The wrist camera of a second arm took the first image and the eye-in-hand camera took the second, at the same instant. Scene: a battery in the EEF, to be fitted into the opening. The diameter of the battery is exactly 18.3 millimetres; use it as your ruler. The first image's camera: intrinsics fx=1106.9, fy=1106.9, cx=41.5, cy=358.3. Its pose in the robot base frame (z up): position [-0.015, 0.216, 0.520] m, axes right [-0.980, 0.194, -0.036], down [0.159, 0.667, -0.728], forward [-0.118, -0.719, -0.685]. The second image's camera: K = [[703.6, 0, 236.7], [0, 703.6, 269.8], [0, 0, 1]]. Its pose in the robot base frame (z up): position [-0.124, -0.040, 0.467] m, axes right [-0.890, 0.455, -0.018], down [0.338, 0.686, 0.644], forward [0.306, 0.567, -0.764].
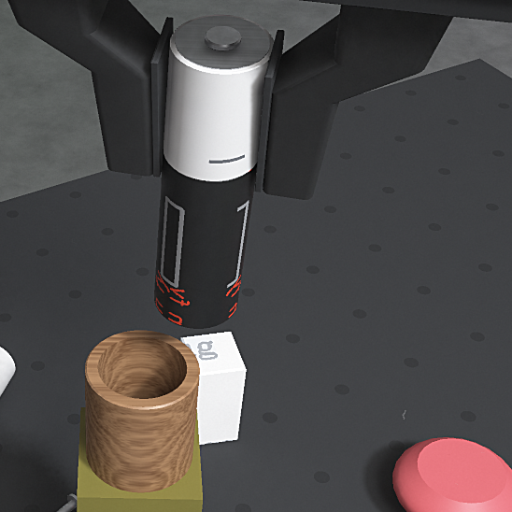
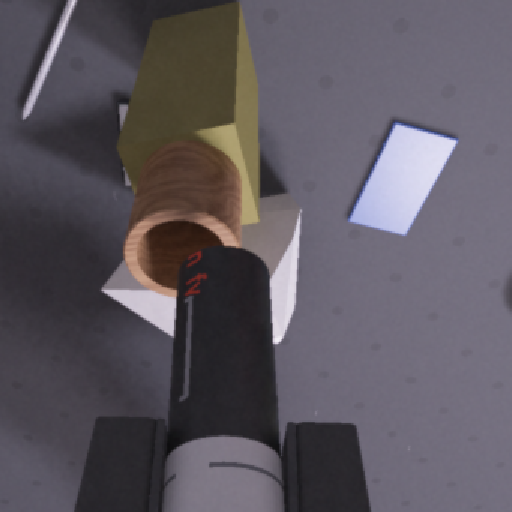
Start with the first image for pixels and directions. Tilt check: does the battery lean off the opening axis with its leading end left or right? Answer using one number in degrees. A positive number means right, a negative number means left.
-1
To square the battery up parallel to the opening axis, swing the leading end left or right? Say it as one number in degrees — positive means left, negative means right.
-1
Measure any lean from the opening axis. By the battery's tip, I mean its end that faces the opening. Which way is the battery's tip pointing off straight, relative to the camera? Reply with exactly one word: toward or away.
away
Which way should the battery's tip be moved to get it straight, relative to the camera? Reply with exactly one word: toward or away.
toward
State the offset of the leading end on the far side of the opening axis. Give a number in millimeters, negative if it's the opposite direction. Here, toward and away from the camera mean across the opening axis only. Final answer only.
6.0
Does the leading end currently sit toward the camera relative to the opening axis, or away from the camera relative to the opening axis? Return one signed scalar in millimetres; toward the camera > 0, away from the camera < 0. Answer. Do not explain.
-6.0
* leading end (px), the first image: [195, 299]
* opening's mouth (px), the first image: [142, 367]
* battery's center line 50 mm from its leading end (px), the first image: [215, 112]
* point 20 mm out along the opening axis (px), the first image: [144, 299]
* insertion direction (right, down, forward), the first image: [0.04, 0.73, 0.68]
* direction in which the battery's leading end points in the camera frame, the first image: [0.03, 0.65, 0.76]
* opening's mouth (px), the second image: [181, 256]
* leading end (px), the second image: [223, 277]
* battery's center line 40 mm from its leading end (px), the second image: [223, 460]
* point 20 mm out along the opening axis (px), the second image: [173, 319]
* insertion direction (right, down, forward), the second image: [0.02, -0.64, 0.76]
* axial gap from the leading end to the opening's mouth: 15.7 mm
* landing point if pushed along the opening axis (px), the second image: [226, 229]
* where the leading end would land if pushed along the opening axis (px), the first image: [191, 351]
